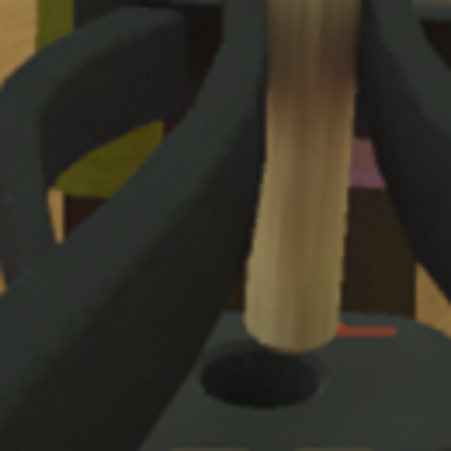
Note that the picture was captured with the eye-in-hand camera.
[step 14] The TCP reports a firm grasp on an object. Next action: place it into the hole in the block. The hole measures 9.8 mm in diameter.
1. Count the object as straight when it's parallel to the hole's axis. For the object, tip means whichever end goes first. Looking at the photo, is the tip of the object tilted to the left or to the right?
To the left.
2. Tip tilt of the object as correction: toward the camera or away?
As correction, the tip should be tilted 6° toward the camera.
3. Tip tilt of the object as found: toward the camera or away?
As found, the tip is tilted 6° away from the camera.
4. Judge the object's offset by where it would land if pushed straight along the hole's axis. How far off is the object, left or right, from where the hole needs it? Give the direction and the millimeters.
2.4 mm right
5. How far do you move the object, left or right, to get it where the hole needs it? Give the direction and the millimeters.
2.4 mm left
